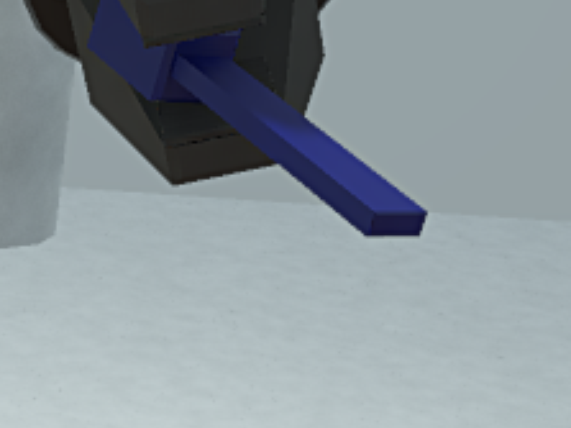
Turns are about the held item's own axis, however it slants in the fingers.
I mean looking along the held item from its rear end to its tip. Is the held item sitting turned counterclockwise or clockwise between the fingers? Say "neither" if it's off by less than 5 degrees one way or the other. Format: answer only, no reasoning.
Counterclockwise
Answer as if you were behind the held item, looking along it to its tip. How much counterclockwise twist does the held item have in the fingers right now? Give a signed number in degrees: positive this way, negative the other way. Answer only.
29
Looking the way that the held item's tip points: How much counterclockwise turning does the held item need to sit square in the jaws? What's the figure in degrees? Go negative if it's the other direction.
-29
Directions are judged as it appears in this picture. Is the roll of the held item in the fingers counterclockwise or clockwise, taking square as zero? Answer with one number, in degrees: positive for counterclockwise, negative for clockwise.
-29
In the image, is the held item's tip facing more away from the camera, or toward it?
Toward
